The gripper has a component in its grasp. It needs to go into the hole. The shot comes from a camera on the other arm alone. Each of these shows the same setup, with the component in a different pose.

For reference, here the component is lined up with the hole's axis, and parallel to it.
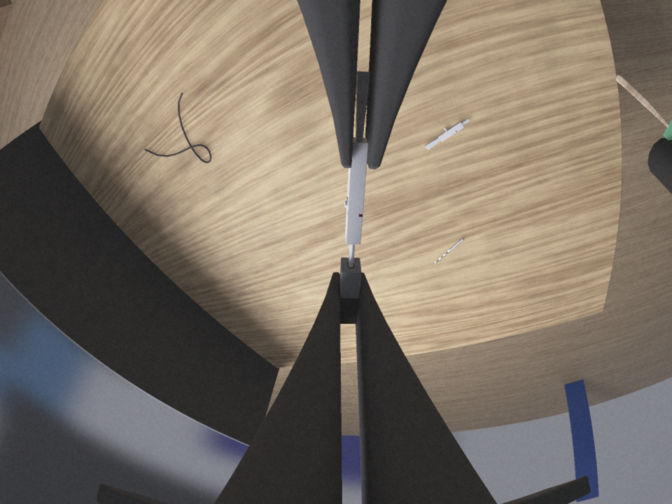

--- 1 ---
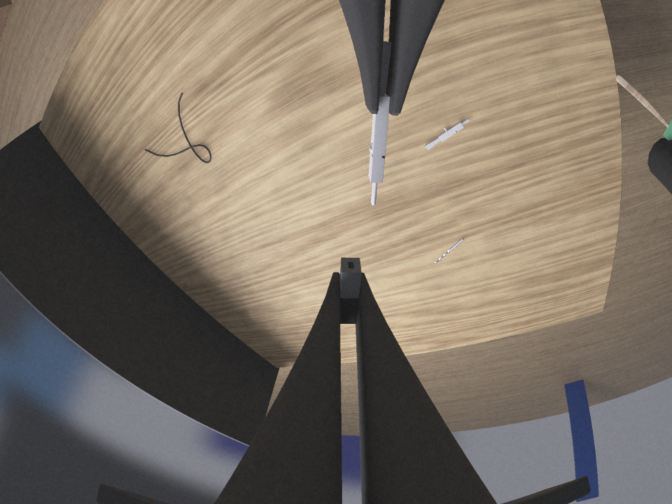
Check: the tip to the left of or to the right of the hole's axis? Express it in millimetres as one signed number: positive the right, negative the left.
6
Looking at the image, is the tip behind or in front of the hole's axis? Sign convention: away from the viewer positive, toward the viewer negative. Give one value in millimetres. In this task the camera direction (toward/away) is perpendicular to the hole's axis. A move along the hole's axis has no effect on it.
26

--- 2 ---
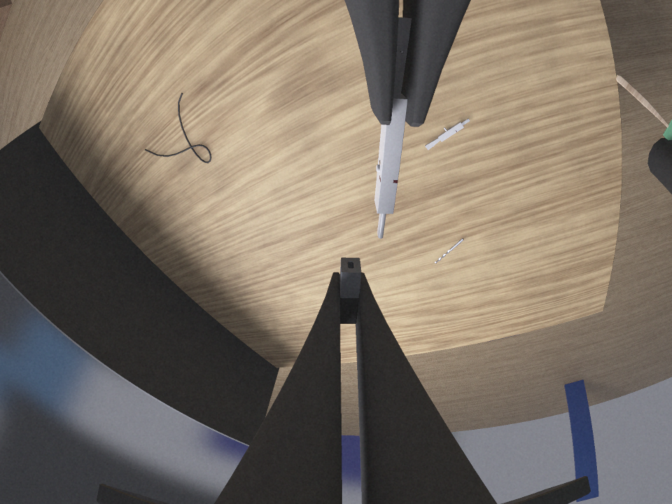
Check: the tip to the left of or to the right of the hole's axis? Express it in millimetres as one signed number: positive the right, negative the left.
8
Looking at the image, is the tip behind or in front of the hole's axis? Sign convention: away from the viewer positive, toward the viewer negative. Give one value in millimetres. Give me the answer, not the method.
-3

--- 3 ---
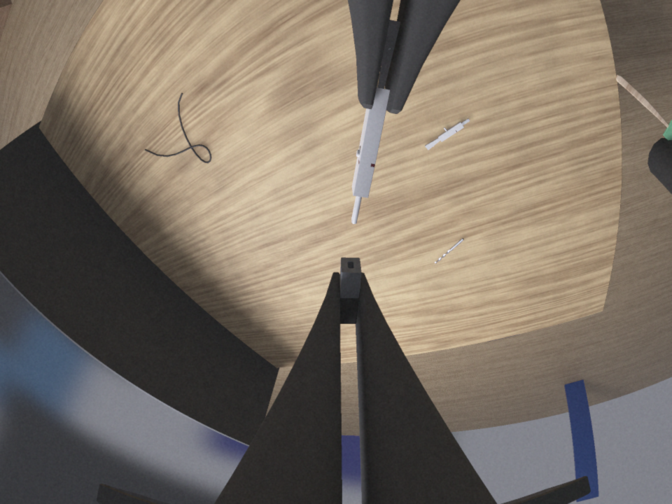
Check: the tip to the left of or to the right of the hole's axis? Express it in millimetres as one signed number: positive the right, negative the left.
0
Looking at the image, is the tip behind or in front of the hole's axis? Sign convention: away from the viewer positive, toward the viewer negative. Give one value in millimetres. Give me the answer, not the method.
2

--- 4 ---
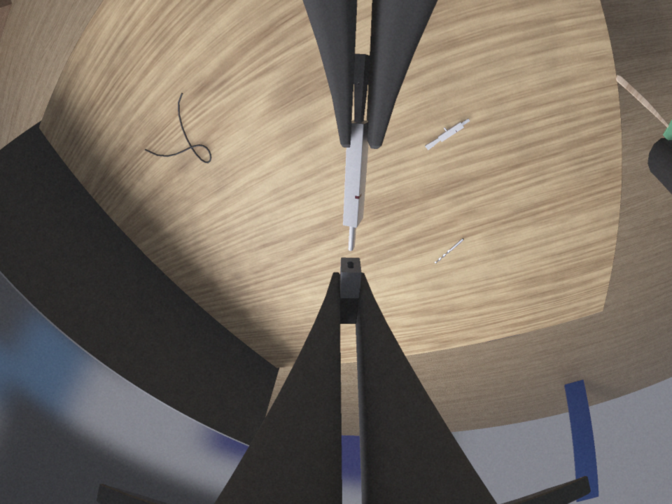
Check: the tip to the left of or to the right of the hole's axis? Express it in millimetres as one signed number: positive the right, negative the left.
0
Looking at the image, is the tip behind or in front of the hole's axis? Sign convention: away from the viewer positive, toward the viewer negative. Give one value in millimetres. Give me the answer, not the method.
3
